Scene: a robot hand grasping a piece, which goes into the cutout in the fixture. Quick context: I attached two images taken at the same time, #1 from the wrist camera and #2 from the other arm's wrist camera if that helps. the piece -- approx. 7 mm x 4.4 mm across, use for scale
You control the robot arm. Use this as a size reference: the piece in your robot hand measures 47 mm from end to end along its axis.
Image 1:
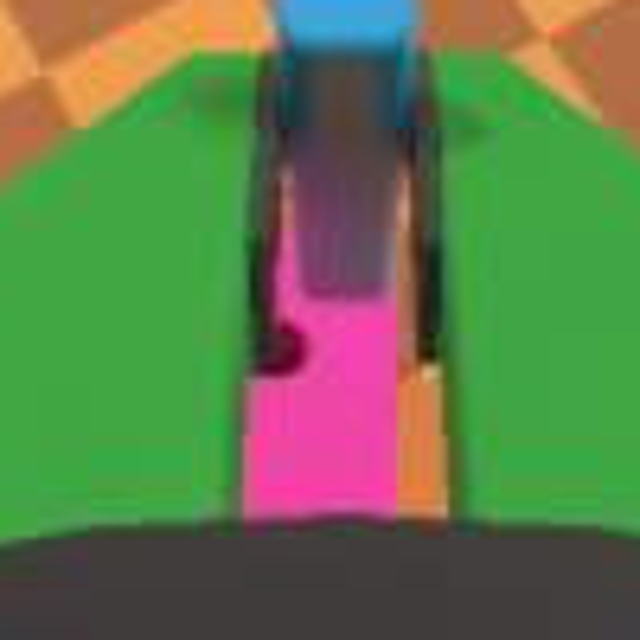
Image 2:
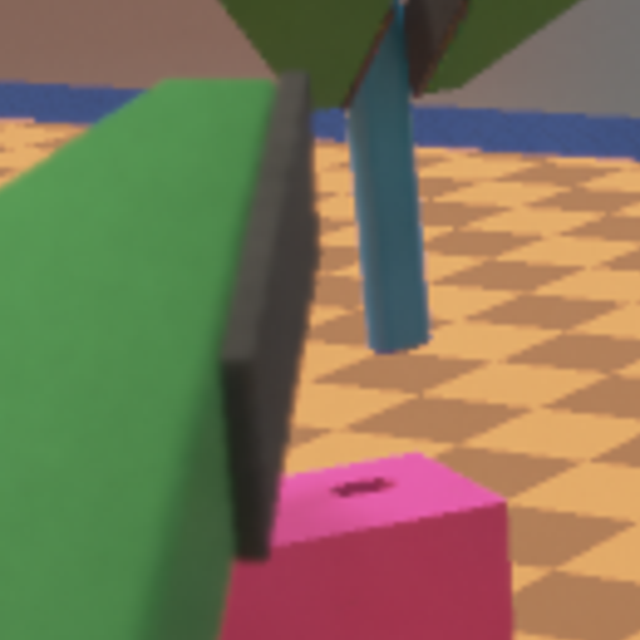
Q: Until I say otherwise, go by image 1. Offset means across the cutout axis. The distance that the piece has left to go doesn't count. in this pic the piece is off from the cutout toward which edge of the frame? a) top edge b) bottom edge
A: a

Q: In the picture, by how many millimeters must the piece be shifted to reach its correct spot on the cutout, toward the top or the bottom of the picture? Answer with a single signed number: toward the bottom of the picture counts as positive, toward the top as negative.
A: +2 mm

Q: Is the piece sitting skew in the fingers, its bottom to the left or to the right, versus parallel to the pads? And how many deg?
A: 0 degrees

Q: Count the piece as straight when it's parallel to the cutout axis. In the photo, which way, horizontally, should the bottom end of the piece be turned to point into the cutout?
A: Left

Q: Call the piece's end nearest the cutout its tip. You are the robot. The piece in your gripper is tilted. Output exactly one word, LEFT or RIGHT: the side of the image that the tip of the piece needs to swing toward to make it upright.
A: LEFT
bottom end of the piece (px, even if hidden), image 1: (345, 276)
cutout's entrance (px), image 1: (261, 348)
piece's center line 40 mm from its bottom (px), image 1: (345, 57)
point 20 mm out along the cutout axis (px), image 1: (260, 275)
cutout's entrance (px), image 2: (362, 487)
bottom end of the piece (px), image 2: (400, 347)
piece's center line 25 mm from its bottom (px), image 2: (378, 113)
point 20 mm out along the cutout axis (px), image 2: (351, 300)
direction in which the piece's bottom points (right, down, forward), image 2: [0.07, 0.97, 0.21]
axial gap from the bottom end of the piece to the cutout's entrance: 14 mm
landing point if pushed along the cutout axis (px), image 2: (407, 473)
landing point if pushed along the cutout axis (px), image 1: (339, 325)
